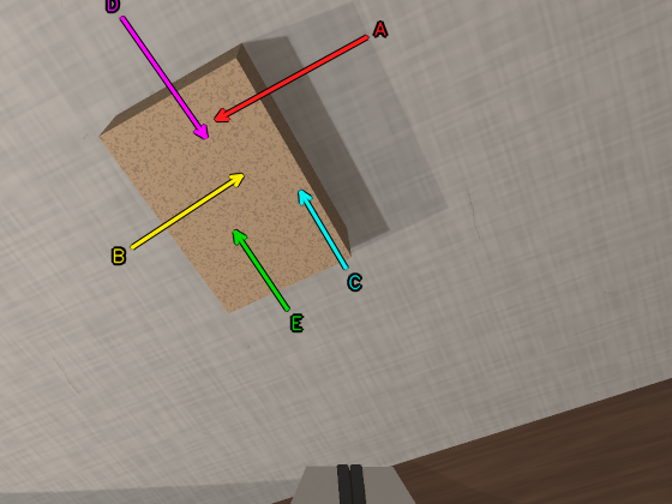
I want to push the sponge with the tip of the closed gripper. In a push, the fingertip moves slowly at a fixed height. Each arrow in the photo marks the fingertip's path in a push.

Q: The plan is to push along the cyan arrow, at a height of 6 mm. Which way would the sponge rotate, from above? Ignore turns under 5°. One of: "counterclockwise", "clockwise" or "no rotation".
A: counterclockwise
